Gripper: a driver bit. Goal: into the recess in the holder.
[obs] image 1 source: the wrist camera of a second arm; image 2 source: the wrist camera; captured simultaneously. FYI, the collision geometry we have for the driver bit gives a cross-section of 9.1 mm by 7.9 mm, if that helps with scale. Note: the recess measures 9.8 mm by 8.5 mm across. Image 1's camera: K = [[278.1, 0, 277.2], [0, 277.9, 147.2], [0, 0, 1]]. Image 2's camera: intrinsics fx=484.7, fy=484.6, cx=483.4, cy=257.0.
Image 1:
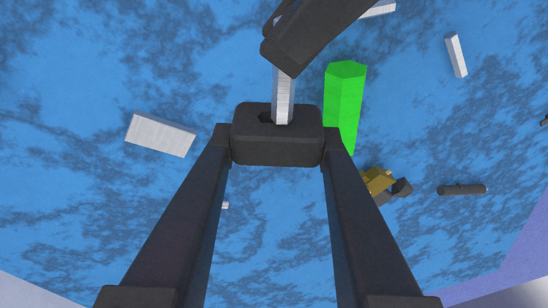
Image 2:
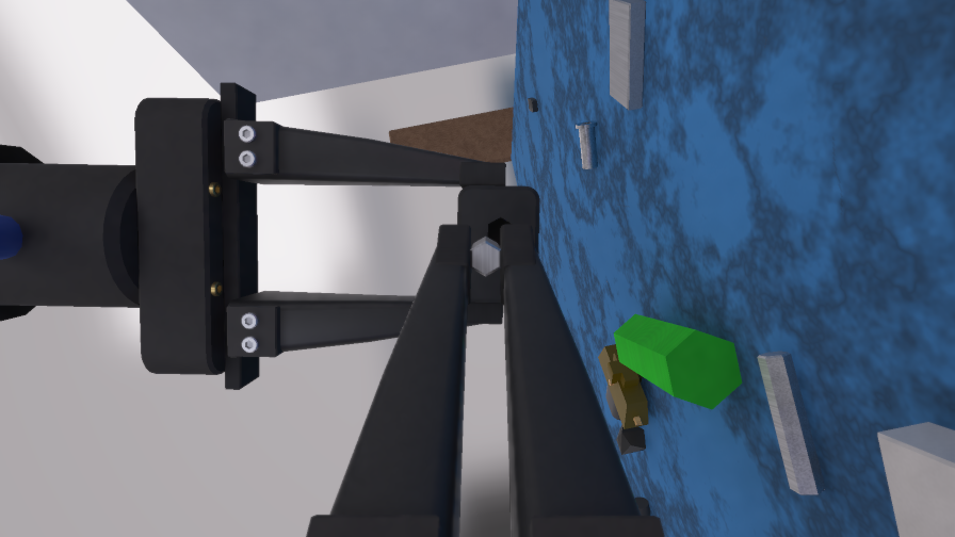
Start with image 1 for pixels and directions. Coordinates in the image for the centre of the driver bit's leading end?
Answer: (281, 119)
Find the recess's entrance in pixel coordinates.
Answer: (267, 117)
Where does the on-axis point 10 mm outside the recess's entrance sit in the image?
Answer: (267, 97)
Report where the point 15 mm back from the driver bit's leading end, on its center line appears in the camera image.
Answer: (283, 88)
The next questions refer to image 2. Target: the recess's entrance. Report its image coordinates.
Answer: (500, 231)
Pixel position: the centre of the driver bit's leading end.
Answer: (485, 249)
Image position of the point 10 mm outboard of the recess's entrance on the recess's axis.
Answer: (500, 231)
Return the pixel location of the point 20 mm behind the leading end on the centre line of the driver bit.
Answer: (485, 253)
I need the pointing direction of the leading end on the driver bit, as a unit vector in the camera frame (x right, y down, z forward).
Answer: [0.00, -0.07, 1.00]
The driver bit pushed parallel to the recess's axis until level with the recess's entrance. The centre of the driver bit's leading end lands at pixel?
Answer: (485, 249)
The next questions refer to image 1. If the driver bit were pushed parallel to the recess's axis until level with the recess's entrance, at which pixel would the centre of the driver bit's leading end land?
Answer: (281, 124)
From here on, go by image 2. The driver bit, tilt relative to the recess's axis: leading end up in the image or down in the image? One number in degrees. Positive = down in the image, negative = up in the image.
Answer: 0
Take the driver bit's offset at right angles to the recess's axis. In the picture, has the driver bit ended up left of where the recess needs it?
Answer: Yes
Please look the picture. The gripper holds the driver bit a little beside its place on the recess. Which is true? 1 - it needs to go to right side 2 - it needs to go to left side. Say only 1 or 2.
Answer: 1
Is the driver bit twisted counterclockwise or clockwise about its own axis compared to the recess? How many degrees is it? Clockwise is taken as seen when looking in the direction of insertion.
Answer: 1° counterclockwise
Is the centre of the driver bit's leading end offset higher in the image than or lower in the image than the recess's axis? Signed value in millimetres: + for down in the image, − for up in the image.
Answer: 6.1
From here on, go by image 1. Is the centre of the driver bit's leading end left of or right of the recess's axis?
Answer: right
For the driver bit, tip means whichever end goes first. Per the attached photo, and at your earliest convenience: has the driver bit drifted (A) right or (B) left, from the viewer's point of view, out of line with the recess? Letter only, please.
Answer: A
